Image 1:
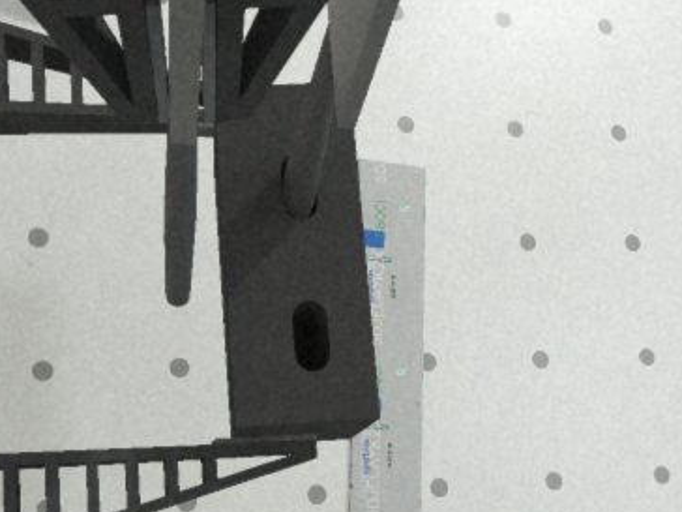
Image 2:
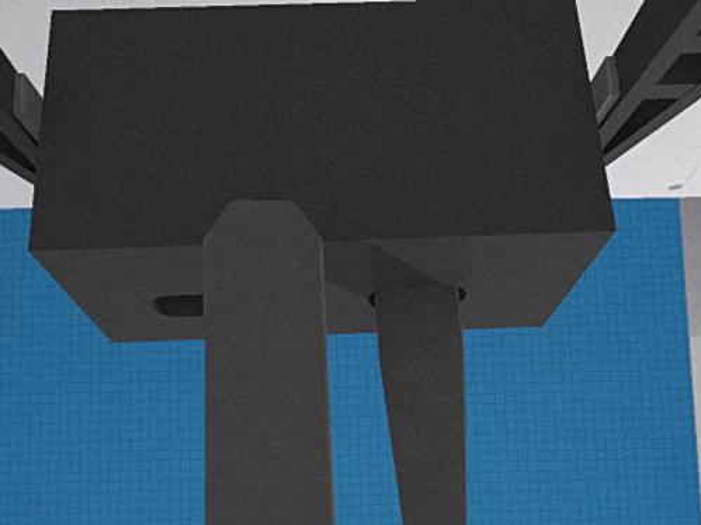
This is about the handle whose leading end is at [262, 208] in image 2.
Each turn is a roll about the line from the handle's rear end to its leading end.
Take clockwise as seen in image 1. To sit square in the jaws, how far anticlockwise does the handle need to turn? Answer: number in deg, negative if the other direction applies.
5

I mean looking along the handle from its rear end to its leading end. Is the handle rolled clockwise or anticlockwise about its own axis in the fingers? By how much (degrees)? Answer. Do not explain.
5 degrees clockwise

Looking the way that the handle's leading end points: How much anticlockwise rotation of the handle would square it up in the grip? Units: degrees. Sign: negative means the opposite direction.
5
